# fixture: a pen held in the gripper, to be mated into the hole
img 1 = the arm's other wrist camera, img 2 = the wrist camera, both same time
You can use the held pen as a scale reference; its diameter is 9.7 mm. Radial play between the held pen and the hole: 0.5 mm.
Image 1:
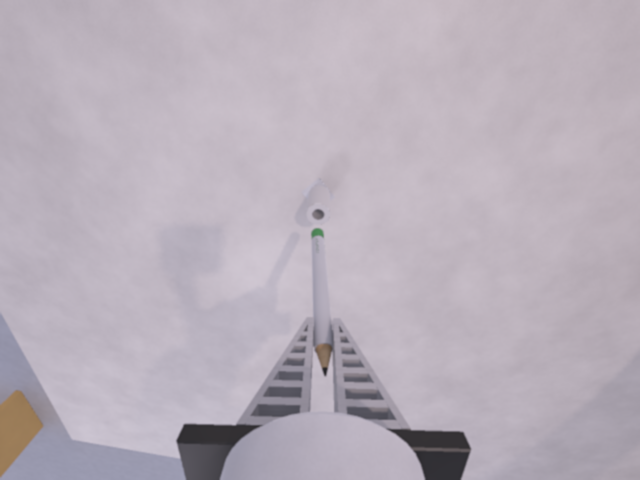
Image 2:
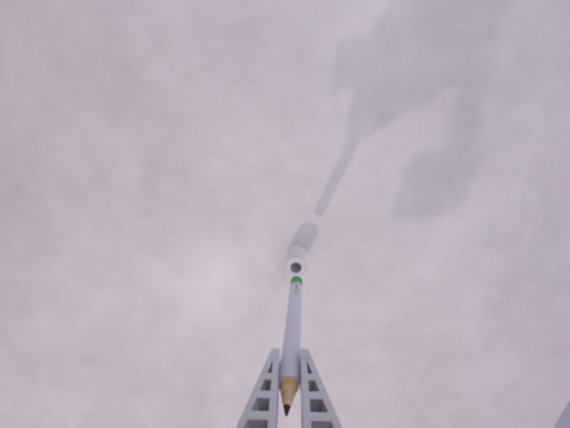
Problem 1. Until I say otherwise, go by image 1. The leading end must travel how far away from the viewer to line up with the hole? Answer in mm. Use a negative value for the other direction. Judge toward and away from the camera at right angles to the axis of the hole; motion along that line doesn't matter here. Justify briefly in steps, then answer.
Image 1: leading end at [317, 232], hole at [318, 214]
Image 2: leading end at [296, 280], hole at [295, 267]
Let g be the gap along the axis, d the offset away from image 1's camera, and s the offset to the right in image 1
s ≈ 0.0 mm
In image 1 it looks 13.9 mm out along the axis: 0.5 g + 0.87 d = 13.9
In image 2 it looks 10.6 mm out along the axis: 0.39 g - 0.92 d - 0.08 s = 10.6
Solving: g = 27.5 mm, d = 0.2 mm
Answer: -0.2
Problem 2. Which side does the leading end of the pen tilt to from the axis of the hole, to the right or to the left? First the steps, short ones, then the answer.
Leading end at [317, 232]
50 mm back along its center line: [319, 276]
If it were straight, that would be at [315, 276]
The difference has a component of 4.5 px to the right
At about 1.58 px/mm, that's 4.5 / 1.58 = 2.8 mm
Its tail end leans asin(2.8 / 50) = 3° that way, so its leading end points to the left
Answer: Left
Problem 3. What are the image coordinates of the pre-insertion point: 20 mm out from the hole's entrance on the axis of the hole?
[317, 227]
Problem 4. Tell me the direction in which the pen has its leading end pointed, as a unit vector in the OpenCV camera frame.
[-0.04, -0.58, 0.82]
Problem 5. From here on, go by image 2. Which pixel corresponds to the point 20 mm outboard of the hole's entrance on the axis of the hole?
[296, 276]
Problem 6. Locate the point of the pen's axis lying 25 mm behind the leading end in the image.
[295, 296]
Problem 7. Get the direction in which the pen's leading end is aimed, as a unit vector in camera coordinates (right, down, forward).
[0.08, -0.18, 0.98]
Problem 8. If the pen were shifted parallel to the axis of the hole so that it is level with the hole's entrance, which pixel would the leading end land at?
[295, 267]
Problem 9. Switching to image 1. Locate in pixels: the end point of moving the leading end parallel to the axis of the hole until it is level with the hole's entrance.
[318, 214]
